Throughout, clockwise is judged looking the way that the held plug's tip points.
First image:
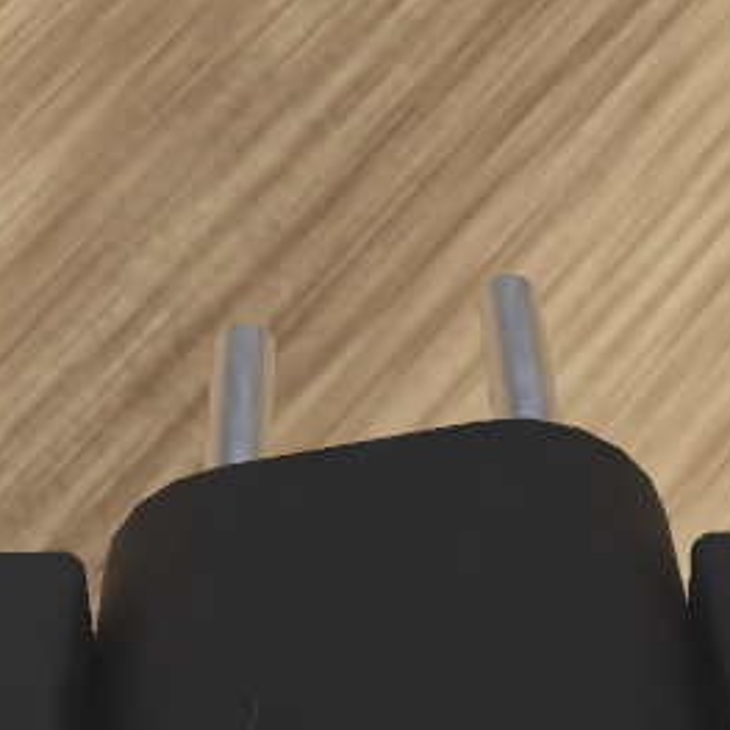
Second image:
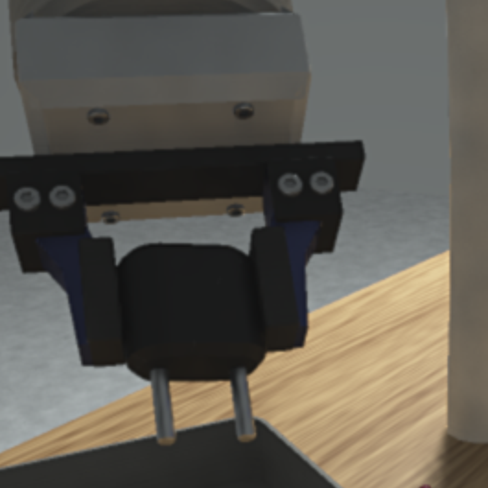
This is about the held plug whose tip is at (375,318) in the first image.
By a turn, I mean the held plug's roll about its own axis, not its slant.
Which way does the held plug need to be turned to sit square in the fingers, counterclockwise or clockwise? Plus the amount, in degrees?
11° clockwise
